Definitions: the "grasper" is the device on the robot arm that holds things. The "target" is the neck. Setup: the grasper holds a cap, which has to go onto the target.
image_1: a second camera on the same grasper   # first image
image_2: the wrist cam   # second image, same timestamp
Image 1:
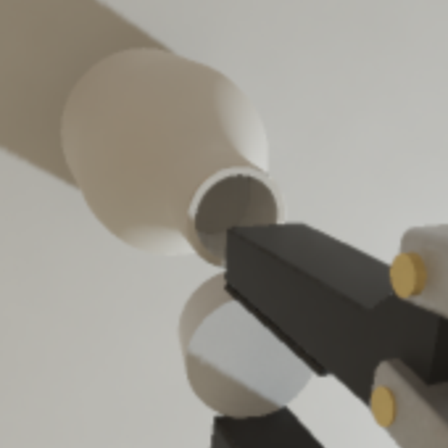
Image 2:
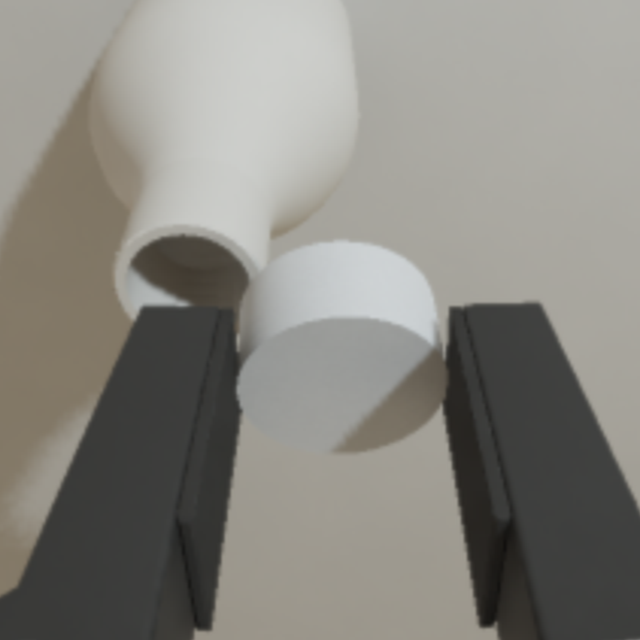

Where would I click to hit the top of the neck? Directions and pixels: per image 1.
(237,218)
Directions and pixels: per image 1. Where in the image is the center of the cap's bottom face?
(240,326)
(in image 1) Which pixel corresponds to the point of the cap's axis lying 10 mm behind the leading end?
(250,351)
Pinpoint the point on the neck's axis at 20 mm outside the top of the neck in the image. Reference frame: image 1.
(272,252)
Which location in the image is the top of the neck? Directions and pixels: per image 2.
(188,287)
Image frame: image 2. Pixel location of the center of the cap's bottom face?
(337,314)
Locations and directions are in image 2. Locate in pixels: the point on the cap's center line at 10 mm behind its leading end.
(341,372)
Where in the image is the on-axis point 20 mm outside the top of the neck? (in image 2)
(169,388)
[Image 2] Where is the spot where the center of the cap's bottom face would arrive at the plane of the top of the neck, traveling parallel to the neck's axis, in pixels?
(336,286)
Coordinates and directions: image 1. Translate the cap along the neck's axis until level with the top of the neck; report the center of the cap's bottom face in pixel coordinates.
(231,313)
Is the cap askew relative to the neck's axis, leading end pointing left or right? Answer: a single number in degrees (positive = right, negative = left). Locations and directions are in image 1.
+6.6
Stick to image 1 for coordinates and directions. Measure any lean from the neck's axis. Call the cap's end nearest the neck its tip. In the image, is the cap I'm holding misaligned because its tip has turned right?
Yes
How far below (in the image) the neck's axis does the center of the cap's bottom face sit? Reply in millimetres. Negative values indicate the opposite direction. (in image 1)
+19.6
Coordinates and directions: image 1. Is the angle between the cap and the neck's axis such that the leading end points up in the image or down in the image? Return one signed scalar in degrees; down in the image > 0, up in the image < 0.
-2.0
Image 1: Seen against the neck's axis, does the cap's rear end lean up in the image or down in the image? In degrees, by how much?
2.0 degrees down
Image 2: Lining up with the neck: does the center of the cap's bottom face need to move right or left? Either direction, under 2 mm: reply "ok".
left
